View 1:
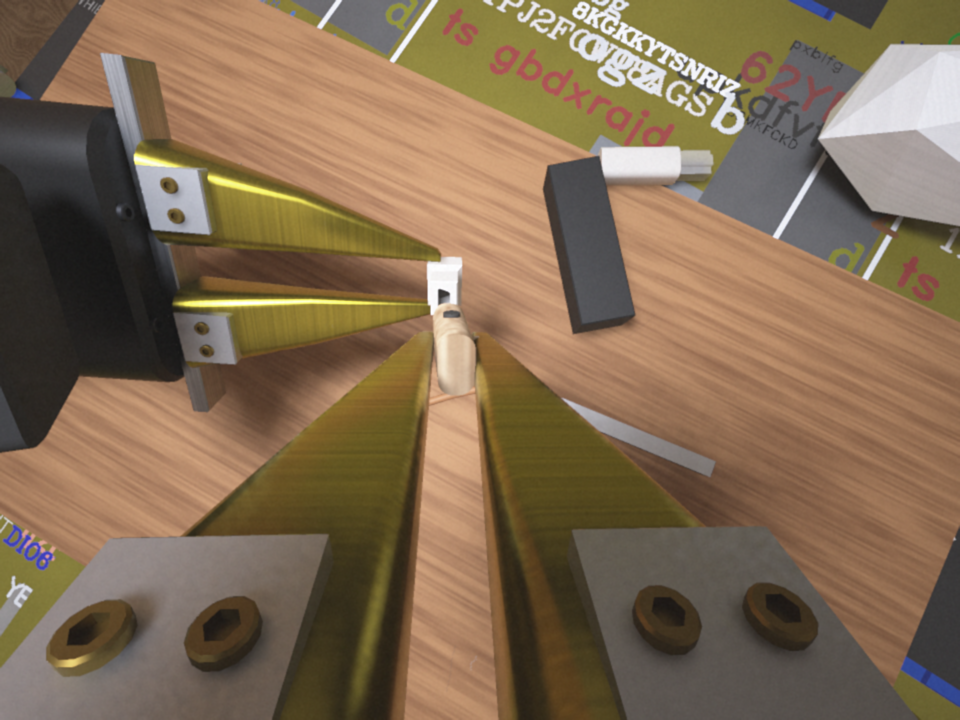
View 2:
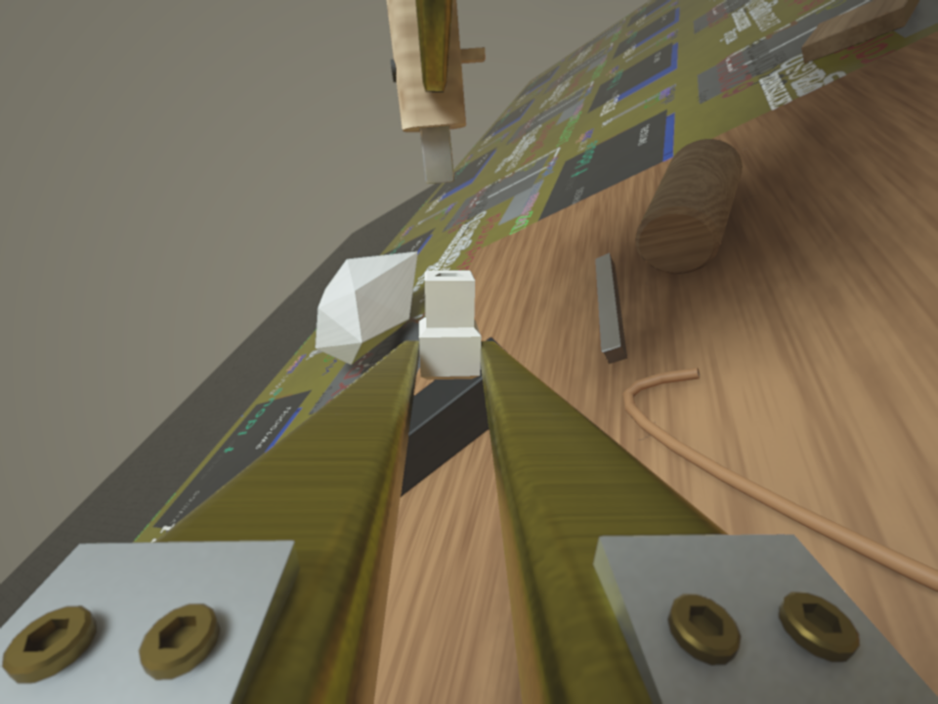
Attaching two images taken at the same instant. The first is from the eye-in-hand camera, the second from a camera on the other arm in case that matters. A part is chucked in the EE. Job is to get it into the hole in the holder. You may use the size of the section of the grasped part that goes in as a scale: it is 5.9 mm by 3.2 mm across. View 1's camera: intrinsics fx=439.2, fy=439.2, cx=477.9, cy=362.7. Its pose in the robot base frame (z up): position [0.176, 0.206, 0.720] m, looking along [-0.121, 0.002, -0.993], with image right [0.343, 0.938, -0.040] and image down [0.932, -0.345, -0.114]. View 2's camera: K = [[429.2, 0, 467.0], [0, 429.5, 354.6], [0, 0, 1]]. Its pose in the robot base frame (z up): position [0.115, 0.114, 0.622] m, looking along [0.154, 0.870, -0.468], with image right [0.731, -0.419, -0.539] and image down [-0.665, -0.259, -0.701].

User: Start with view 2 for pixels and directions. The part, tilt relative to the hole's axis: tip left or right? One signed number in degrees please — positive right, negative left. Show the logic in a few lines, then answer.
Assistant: Tip at [440, 182]
10 mm back along its center line: [434, 128]
If it were straight, that would be at [439, 128]
The difference has a component of 5.1 px left
At about 5.08 px/mm, that's 5.1 / 5.08 = 1.0 mm
Its back end leans asin(1.0 / 10) = 6° that way, so its tip points right
Final answer: 6
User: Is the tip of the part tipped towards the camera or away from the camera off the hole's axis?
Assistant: Towards
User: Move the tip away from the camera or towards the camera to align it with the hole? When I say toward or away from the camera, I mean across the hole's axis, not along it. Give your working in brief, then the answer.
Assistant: View 2: tip at [440, 182], hole at [449, 274]
View 1: tip at [446, 317], hole at [444, 299]
Let g be the gap along the axis, d the offset away from view 2's camera, and s the offset to the right in view 2
s ≈ -1.9 mm
In view 2 it looks 18.5 mm out along the axis: 0.97 g + 0.22 d = 18.5
In view 1 it looks 0.8 mm across the axis (right is positive): 1.0 d + 0.02 s = 0.8
Solving: g = 18.9 mm, d = 0.8 mm
Final answer: Towards
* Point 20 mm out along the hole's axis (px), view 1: [442, 325]
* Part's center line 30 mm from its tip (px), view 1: [455, 360]
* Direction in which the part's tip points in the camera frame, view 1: [-0.13, -0.38, 0.92]
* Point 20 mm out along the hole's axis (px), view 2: [449, 176]
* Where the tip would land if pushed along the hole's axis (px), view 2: [440, 273]
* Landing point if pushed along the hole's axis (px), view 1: [447, 293]
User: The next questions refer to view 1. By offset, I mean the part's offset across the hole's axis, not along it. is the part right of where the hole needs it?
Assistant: yes
